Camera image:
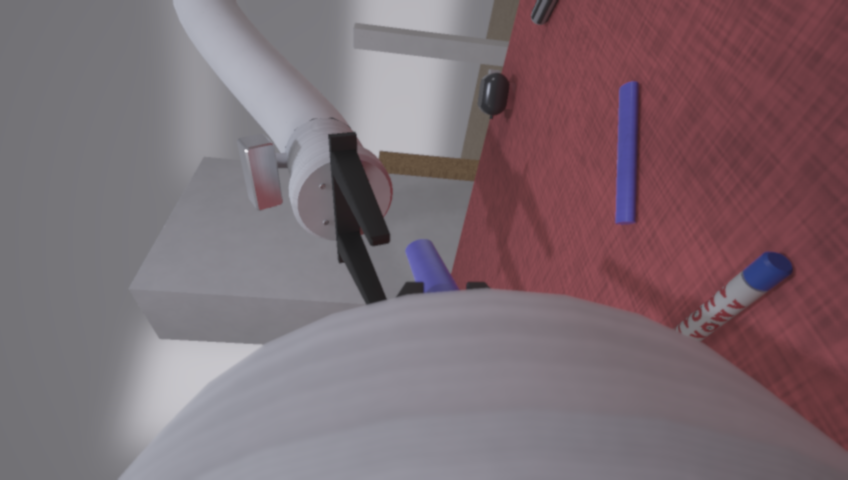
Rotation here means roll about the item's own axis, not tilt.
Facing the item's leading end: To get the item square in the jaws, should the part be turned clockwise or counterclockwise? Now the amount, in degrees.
counterclockwise, 17°
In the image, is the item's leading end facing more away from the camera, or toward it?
away
